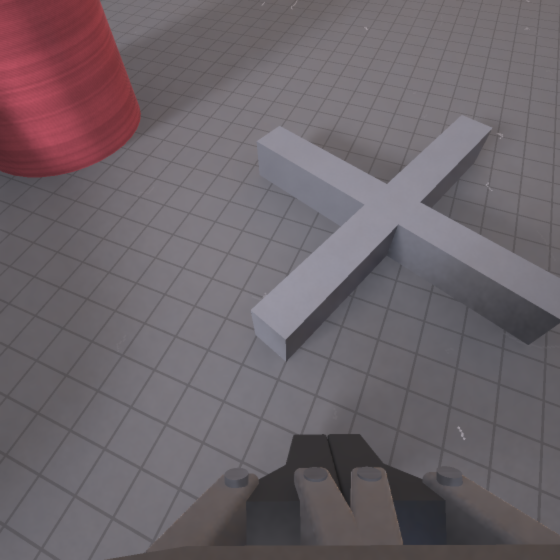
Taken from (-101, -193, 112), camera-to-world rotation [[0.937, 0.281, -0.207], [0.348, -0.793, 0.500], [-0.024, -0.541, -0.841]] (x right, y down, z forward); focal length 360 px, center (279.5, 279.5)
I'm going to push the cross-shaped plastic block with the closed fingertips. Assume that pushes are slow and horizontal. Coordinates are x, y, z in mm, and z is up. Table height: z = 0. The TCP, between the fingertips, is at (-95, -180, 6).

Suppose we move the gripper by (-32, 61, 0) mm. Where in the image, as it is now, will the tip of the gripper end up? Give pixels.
(290, 256)

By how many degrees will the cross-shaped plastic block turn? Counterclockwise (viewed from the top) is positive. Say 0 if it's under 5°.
-28
